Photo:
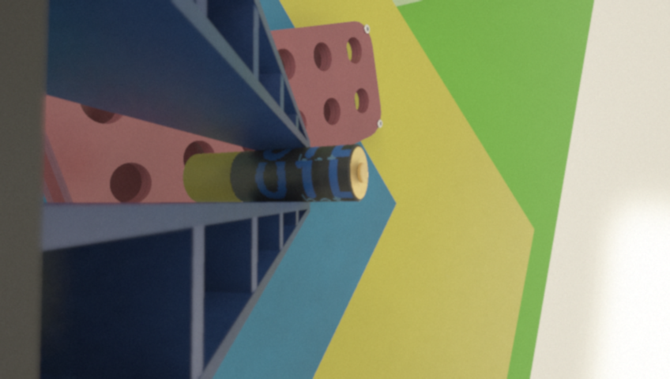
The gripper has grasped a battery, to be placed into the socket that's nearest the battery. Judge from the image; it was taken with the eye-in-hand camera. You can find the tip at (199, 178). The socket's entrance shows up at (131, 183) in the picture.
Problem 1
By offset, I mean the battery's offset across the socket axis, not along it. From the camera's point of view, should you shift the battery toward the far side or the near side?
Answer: The far side
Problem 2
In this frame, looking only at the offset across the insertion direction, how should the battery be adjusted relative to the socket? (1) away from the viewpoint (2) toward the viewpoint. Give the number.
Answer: 1
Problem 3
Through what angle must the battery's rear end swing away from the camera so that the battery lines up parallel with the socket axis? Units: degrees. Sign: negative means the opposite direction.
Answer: -15
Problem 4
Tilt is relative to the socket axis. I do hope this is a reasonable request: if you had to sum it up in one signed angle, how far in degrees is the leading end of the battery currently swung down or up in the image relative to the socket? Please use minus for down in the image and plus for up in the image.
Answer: -6°
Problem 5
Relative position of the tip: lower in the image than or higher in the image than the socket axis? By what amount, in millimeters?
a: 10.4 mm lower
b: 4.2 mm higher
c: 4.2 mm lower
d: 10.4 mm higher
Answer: b
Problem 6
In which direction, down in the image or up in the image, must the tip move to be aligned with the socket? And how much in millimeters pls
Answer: down, 4.2 mm
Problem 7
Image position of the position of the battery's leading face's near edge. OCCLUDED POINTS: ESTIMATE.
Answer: (181, 175)
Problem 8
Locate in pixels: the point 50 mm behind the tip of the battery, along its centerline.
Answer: (359, 172)
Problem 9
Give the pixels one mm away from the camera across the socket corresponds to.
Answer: 2.7
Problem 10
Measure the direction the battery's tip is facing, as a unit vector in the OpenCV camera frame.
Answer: [-0.92, 0.02, 0.40]
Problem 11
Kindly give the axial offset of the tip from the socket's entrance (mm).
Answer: 46.2 mm
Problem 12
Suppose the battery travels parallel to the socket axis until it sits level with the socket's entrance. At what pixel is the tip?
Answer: (126, 171)
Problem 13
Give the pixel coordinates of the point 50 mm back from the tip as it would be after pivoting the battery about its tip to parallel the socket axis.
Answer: (330, 190)
